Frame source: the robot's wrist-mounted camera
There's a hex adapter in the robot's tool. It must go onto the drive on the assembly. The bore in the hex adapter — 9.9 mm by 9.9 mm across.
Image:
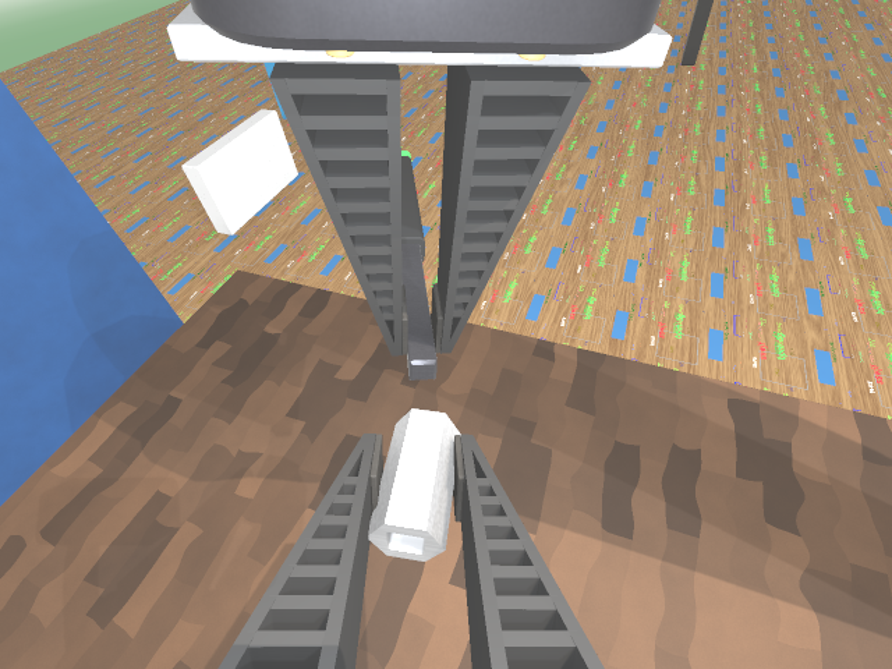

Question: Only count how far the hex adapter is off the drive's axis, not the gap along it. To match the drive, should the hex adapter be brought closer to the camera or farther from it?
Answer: Closer

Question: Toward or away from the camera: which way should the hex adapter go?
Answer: Toward the camera

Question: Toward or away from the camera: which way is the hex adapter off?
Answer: Away from the camera

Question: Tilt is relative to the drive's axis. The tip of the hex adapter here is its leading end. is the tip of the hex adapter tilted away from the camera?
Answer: yes

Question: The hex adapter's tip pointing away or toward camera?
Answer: away

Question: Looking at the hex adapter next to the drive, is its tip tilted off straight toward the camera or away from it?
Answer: Its tip is tilted off away from the camera.

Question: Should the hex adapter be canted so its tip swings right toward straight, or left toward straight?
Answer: Left

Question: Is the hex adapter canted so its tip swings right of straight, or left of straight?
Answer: Right
